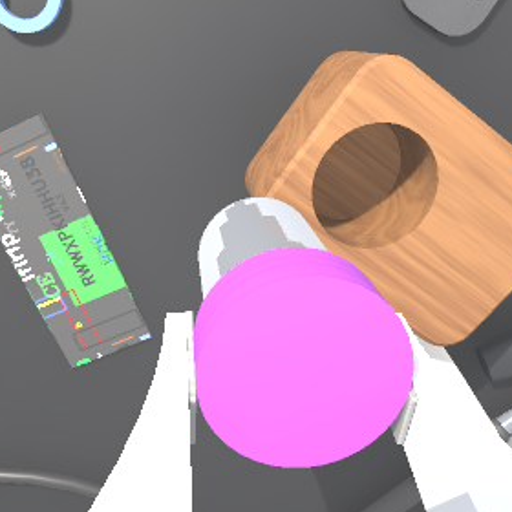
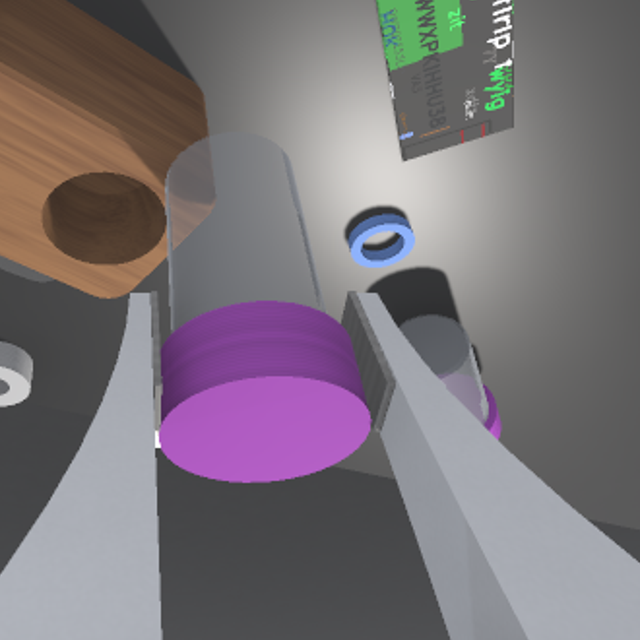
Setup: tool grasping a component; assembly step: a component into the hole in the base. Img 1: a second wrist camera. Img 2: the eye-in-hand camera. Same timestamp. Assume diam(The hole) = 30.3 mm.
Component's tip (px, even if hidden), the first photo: (255, 253)
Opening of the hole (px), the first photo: (374, 187)
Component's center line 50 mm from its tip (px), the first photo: (289, 341)
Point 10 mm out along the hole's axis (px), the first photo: (387, 197)
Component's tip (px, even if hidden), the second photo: (228, 182)
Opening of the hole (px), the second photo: (104, 221)
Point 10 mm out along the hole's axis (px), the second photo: (103, 251)
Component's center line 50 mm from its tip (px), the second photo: (253, 367)
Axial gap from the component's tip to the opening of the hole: 4 mm
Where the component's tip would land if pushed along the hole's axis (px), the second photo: (227, 171)
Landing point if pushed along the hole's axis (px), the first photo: (254, 248)

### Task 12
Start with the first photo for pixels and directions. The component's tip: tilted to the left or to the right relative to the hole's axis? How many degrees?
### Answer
0 degrees

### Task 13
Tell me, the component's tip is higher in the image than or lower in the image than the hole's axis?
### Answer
Lower
